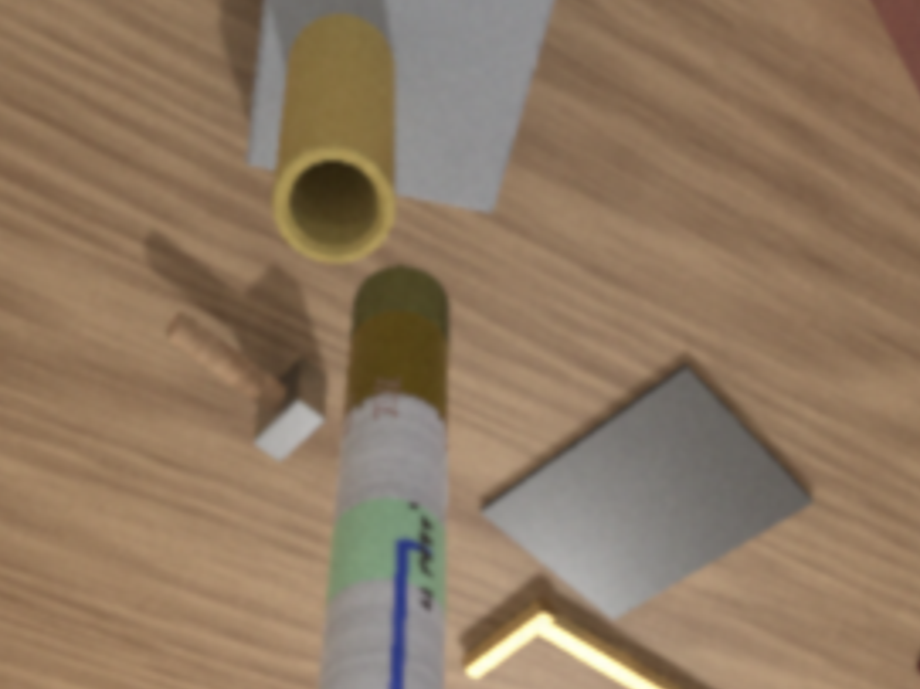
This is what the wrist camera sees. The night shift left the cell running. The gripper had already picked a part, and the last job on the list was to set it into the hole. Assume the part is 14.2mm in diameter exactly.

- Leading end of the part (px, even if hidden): (401, 305)
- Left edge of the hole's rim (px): (288, 206)
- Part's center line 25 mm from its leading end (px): (395, 415)
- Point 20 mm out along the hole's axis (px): (329, 278)
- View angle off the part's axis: 34 degrees
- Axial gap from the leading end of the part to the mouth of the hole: 29 mm
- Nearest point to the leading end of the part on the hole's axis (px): (327, 314)

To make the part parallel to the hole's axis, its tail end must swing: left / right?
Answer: Right

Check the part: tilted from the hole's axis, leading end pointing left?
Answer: No

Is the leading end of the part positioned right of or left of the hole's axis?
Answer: Right

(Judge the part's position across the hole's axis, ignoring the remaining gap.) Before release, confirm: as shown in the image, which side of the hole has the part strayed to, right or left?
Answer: Right

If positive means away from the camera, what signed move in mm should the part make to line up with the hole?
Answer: +2 mm

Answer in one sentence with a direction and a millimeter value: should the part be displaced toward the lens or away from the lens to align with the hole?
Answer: It should be displaced 2 mm away from the lens.

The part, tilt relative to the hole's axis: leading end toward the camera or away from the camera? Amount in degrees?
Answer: 0 degrees
